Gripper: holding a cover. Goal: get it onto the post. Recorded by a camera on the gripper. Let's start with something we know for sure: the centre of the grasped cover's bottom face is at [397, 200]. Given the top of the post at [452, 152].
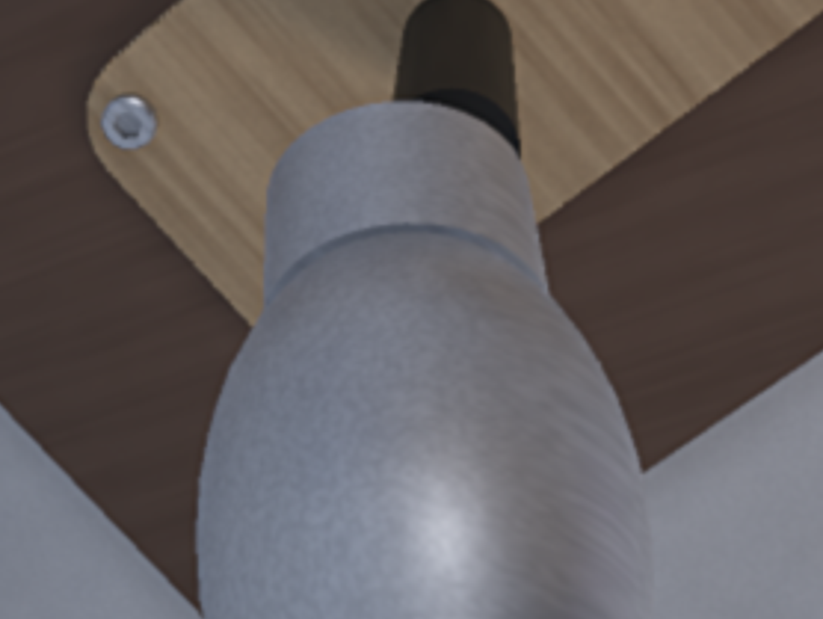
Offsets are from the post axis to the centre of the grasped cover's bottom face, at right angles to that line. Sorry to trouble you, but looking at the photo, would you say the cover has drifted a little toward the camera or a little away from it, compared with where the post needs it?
away
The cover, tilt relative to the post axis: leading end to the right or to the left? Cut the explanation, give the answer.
Left
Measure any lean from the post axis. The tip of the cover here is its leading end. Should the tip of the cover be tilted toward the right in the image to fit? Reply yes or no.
yes
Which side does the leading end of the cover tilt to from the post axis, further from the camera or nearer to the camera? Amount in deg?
Nearer, 19.4°
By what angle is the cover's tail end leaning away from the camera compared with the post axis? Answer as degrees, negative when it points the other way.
19.4
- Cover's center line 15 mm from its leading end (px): [410, 372]
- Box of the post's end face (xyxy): [384, 88, 521, 215]
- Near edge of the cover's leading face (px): [410, 99]
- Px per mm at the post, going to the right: 13.5
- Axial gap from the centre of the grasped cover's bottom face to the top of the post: 8 mm
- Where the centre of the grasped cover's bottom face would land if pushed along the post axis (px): [402, 157]
